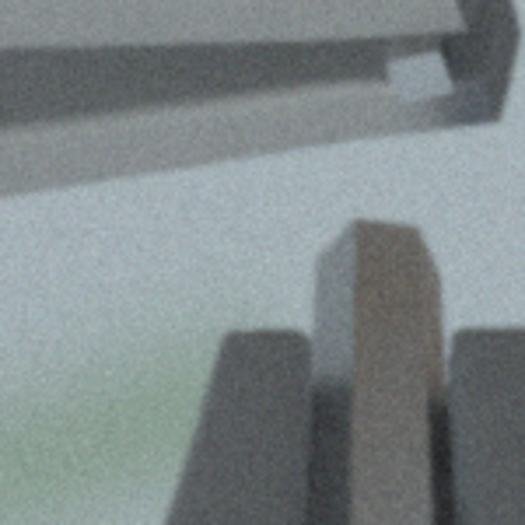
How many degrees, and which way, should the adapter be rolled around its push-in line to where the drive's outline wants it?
4.0° clockwise.

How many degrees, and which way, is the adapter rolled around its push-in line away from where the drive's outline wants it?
4.0° counterclockwise.

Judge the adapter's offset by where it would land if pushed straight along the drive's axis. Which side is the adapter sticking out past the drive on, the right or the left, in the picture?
left

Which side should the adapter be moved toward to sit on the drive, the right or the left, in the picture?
right

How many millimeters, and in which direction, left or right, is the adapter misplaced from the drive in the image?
5 mm, left

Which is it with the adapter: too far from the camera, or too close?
Too far from the camera, 1 mm.

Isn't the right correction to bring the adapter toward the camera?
Yes

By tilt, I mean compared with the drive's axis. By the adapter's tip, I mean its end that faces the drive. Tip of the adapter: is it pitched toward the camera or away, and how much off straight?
Away, 14.5°

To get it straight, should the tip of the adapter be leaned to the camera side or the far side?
Lean it 14.5° to the camera side.
